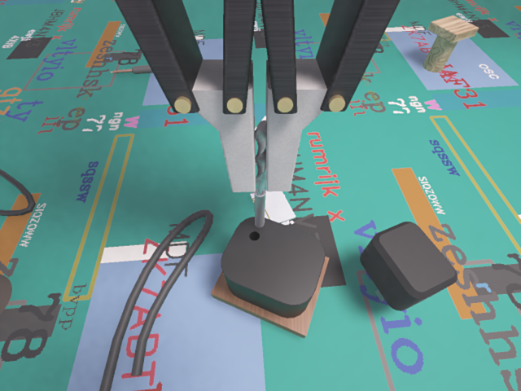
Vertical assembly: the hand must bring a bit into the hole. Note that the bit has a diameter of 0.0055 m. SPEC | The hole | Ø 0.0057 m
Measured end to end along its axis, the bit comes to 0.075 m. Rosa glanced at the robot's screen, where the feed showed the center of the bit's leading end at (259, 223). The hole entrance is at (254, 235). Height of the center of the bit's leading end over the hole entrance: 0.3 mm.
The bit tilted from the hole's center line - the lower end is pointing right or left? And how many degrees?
Left, 1 deg

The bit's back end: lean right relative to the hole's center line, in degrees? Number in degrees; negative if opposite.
1

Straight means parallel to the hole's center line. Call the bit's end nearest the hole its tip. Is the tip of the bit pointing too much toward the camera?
No

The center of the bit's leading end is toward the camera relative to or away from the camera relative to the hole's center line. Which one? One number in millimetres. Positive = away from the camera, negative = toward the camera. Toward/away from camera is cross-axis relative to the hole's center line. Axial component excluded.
7.4

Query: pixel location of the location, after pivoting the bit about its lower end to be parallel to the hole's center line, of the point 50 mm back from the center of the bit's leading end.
(258, 165)

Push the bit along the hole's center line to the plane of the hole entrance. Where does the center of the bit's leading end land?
(259, 223)

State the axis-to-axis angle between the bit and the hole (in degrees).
3 deg
